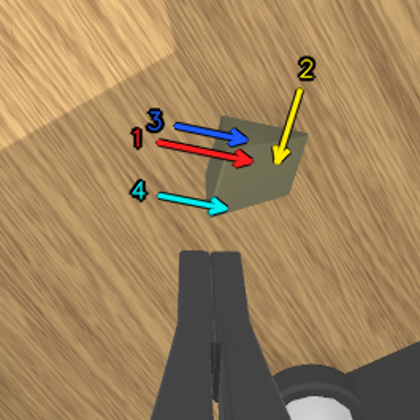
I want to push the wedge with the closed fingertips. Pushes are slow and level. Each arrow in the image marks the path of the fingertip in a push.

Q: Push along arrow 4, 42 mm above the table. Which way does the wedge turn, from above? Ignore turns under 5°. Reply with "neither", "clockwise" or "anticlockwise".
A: anticlockwise
